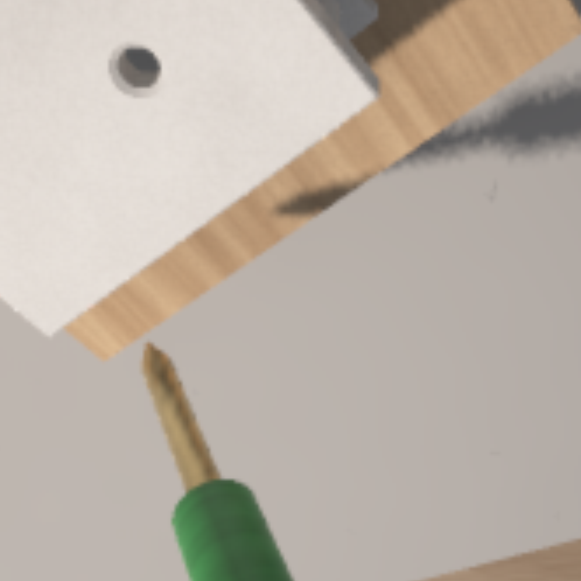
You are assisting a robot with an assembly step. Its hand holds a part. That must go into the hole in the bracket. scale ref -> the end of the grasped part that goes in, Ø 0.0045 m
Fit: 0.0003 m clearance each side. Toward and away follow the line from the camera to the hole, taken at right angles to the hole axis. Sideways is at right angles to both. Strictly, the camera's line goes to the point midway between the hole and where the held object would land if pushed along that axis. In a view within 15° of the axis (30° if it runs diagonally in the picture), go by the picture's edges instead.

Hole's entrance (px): (137, 70)
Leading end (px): (148, 344)
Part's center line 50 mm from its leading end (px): (238, 572)
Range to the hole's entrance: 12.1 cm
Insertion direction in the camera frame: [0.03, -0.65, 0.76]
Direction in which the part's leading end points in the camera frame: [-0.34, -0.51, 0.79]
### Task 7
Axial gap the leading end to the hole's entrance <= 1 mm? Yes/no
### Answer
Yes
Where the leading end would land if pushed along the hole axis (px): (148, 342)
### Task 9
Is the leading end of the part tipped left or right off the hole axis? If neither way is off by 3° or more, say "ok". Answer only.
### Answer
Left
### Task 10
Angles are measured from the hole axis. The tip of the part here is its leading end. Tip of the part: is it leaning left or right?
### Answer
Left.
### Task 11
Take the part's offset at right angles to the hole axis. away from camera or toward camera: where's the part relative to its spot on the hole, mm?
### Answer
away from camera, 39.3 mm
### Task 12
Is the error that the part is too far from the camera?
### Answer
Yes
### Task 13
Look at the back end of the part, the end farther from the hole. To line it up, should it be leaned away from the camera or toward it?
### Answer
Away
